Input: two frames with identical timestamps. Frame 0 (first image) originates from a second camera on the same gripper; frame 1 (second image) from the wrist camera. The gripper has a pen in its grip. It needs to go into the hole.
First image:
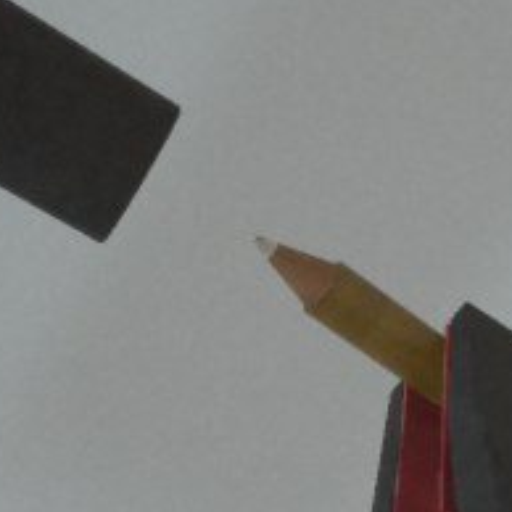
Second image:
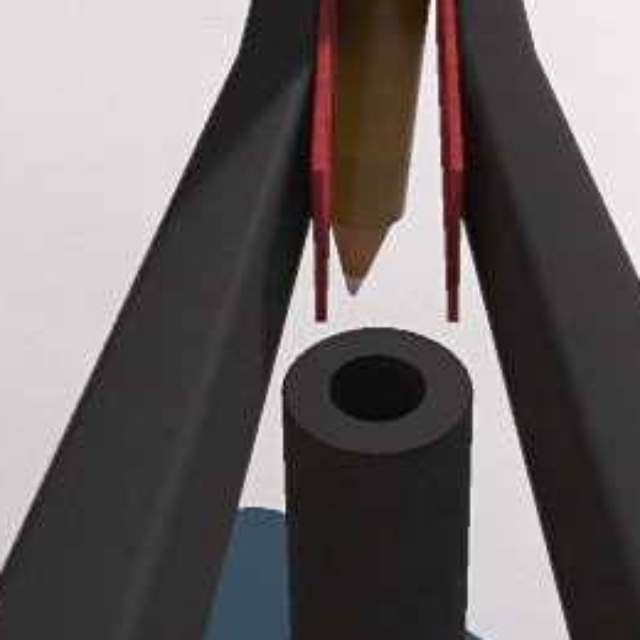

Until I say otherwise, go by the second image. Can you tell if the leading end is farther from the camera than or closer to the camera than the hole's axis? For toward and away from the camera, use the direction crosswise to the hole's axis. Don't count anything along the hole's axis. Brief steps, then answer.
The second image: leading end at [352, 293], hole at [377, 387]
The first image: leading end at [254, 238], hole at [142, 176]
Let g be the gap along the axis, d the offset away from the second image's camera, and s the offset to the right in the second image
s ≈ -2.5 mm
In the second image it looks 9.3 mm out along the axis: 0.75 g + 0.67 d + 0.01 s = 9.3
In the first image it looks 15.9 mm out along the axis: 1.0 g - 0.04 d - 0.02 s = 15.9
Solving: g = 15.7 mm, d = -3.7 mm
Answer: Closer
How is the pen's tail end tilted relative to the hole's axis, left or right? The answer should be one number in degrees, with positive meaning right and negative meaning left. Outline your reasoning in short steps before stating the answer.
Leading end at [352, 293]
30 mm back along its center line: [379, 39]
If it were straight, that would be at [349, 38]
The difference has a component of 30.0 px right
At about 10.79 px/mm, that's 30.0 / 10.79 = 2.8 mm
Its tail end leans asin(2.8 / 30) = 5° that way, so its leading end points left
Answer: +5
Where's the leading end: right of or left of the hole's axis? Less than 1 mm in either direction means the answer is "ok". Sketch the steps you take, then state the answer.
Leading end at [352, 293], hole at [377, 387]
Gap along the axis ≈ 15.7 mm
Pushed straight in, it lands at [354, 411]
Its miss has a component of 23.5 px left
Scale that way ≈ 9.47 px/mm
Offset = 23.5 / 9.47 = 2.5 mm
Answer: Left
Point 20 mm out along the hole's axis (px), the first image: [275, 255]
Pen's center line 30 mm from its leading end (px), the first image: [429, 362]
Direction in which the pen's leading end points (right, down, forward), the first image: [-0.75, -0.53, -0.40]
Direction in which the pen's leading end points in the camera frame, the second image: [-0.09, 0.87, 0.49]
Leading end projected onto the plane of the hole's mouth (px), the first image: [145, 173]
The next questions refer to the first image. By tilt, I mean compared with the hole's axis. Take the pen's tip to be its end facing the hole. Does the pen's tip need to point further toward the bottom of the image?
Yes
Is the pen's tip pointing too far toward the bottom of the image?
No
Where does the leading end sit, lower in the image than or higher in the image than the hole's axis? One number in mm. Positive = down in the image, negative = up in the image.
-0.5
